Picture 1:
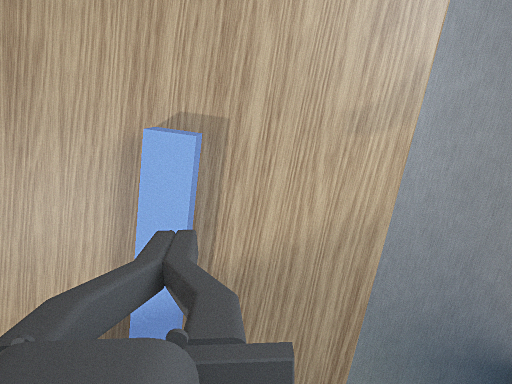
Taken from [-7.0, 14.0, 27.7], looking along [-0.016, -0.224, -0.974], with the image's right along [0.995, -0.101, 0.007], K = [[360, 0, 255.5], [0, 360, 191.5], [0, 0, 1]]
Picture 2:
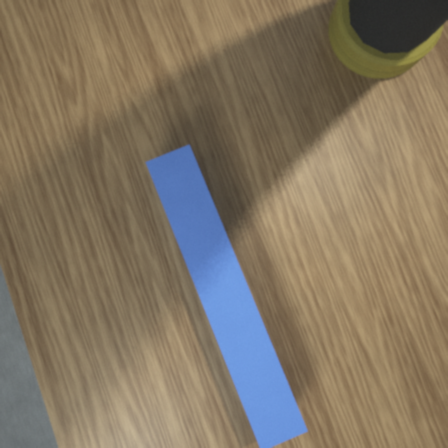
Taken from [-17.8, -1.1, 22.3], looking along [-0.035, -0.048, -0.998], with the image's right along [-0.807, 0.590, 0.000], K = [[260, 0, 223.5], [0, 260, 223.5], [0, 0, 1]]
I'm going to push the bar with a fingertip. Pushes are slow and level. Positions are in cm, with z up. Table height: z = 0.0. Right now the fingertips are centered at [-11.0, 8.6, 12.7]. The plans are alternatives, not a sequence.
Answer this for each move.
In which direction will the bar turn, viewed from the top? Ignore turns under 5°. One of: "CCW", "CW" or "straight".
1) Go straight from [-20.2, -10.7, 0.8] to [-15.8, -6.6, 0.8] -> CCW
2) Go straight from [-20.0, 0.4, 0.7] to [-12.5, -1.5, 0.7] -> CCW
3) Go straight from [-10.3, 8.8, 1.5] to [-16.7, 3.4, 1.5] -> CCW
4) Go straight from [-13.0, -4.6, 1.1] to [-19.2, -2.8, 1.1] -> CW
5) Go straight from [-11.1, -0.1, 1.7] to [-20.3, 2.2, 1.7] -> CW
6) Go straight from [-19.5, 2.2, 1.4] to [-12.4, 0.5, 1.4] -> CCW
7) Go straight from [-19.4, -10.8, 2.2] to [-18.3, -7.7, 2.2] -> straight
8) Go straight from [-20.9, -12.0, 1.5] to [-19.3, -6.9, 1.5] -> straight
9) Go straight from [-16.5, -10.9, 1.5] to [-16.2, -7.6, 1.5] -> straight
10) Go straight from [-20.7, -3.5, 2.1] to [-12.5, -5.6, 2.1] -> CCW
